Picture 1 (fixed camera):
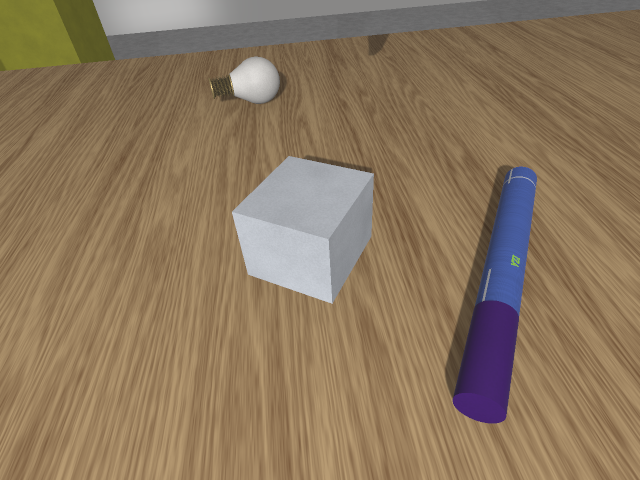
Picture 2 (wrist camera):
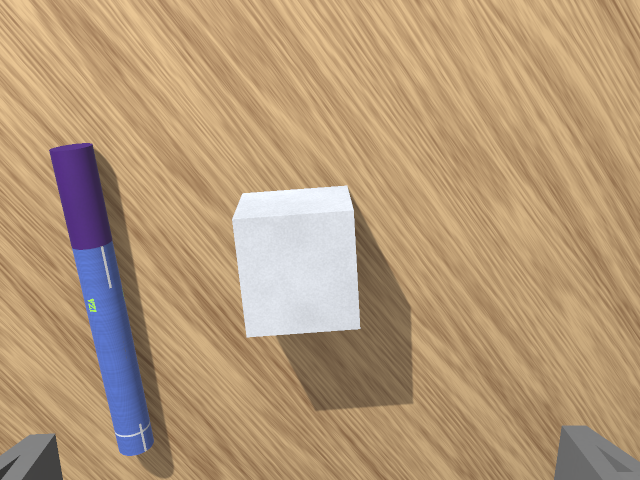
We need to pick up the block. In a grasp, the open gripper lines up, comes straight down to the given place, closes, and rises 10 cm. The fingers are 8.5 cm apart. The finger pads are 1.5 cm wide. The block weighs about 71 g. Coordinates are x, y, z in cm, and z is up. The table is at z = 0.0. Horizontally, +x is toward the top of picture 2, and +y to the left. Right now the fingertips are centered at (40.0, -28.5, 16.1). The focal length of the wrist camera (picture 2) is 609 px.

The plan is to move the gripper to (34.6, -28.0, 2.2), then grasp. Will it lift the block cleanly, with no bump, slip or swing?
No
